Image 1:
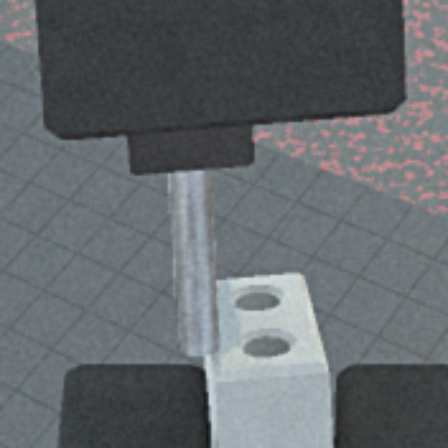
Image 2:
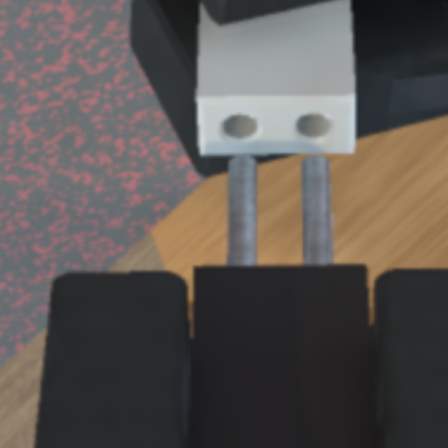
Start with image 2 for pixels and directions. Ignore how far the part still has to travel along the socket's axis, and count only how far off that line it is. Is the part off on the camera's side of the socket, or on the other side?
the other side

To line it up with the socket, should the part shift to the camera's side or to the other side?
the camera's side
